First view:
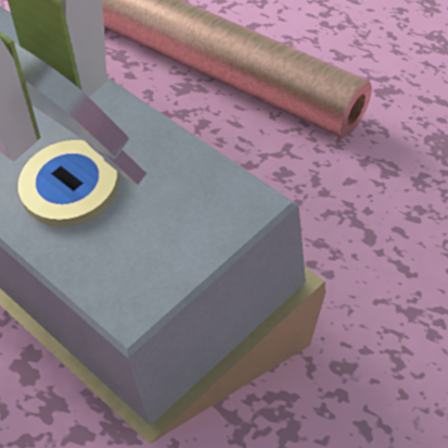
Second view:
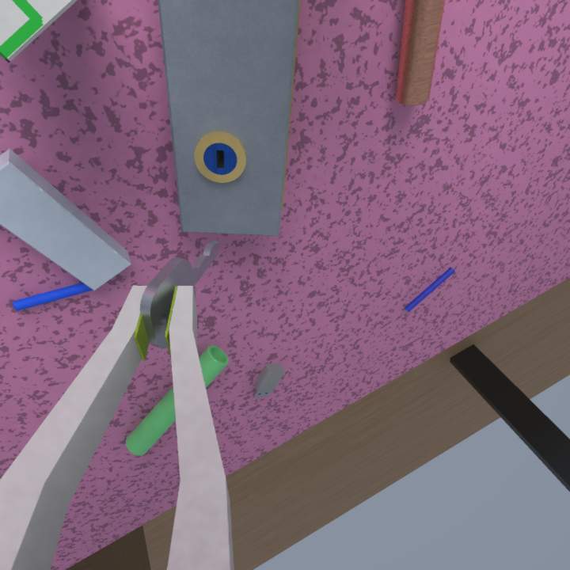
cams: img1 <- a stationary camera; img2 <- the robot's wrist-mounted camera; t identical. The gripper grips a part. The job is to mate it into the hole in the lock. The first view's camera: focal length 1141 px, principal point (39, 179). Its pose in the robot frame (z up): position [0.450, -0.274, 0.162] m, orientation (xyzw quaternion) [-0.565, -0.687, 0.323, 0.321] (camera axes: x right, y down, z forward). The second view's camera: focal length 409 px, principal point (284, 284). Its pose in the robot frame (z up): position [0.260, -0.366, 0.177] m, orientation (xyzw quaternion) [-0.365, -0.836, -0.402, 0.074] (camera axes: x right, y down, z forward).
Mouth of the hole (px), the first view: (67, 178)
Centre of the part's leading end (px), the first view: (135, 176)
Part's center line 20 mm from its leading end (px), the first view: (83, 128)
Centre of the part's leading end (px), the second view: (217, 243)
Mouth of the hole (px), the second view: (220, 159)
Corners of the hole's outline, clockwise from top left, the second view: (216, 150), (223, 150), (224, 168), (216, 167)
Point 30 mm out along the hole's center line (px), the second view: (213, 198)
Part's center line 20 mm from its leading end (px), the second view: (192, 275)
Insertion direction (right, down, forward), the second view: [-0.04, -0.66, 0.75]
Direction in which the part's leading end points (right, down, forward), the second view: [0.31, -0.62, 0.72]
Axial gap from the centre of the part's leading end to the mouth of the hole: 20 mm
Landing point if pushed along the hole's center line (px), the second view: (221, 215)
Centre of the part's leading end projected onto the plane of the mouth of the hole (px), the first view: (153, 247)
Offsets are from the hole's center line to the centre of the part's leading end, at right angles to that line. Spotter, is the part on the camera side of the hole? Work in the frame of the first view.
Yes
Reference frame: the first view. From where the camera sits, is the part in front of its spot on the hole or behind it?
in front
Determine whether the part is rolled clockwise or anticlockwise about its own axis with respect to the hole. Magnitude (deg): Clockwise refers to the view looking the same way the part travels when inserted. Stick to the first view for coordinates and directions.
2.4° anticlockwise
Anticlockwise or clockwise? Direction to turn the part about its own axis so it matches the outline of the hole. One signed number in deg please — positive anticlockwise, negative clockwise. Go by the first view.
-2.4
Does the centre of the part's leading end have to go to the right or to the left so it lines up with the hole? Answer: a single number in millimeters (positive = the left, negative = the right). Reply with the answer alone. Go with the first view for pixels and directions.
12
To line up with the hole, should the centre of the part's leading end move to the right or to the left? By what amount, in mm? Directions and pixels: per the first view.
12 mm left
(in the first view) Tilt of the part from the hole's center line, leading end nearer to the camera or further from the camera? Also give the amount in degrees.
11.7° further
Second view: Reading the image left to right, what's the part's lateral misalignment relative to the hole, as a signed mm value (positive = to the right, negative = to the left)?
+4 mm
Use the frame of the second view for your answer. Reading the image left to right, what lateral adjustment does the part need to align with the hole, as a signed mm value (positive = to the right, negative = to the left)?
-4 mm
